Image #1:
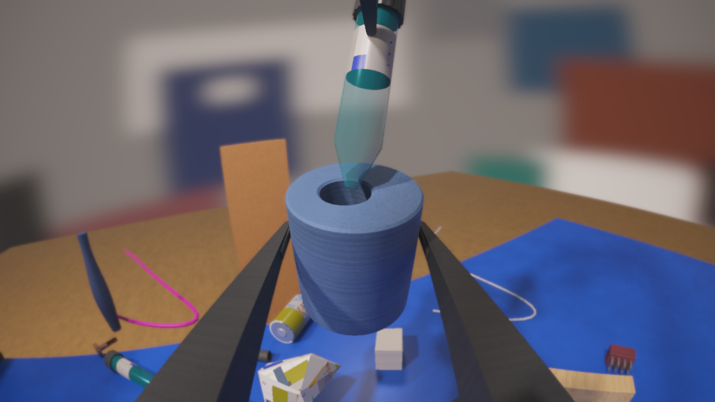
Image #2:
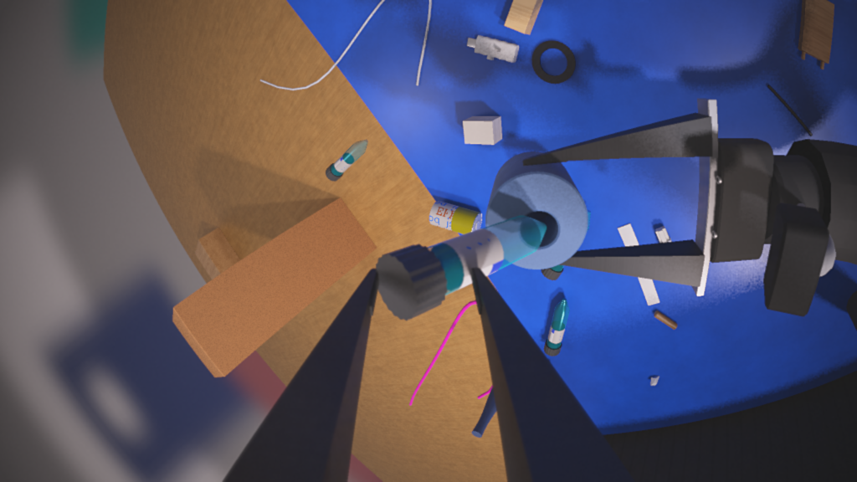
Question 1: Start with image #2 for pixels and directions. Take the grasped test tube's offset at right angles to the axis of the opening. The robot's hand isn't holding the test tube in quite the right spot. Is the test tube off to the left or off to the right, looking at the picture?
It's off to the right.
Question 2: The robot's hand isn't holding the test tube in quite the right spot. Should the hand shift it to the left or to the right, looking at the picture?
It should shift it to the left.
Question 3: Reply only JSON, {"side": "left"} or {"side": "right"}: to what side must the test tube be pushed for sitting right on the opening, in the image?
{"side": "left"}
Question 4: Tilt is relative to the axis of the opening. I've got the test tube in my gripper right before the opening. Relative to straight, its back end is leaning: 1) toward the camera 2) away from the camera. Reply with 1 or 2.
1
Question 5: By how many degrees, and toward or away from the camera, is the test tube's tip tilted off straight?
12.0 degrees, away from the camera.
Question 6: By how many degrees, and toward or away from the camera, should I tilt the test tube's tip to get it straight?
12.0 degrees, toward the camera.
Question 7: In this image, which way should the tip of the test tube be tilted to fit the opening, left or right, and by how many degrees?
Left, 33.1 degrees
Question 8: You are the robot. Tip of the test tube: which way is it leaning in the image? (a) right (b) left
a
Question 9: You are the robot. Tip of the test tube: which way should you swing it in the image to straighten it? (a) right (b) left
b
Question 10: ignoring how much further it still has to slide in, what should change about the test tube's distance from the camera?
make it farther
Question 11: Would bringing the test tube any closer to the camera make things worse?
Yes
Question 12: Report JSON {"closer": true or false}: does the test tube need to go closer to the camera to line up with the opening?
{"closer": false}
